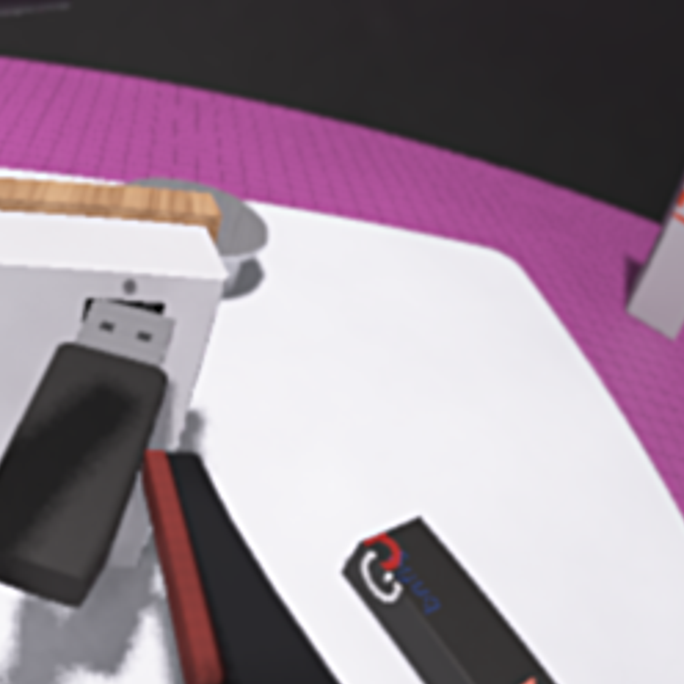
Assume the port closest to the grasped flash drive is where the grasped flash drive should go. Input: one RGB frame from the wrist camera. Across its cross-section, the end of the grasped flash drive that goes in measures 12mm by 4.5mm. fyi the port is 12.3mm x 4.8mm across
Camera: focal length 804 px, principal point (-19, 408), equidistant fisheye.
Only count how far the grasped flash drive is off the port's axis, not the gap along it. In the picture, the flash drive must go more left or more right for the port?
More left
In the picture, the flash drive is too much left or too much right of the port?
Too much right
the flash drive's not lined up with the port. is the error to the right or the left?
to the right
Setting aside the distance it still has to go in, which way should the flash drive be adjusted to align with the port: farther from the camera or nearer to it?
Farther
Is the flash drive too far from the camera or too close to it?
Too close to the camera, by 2 mm.
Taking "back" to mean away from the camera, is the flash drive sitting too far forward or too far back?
too far forward
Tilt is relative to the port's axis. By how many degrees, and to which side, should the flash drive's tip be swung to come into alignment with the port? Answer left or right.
23 degrees, left
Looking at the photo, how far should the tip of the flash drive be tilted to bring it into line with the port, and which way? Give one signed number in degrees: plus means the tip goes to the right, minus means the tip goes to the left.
-23°
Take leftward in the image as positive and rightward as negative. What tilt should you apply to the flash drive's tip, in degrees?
23°
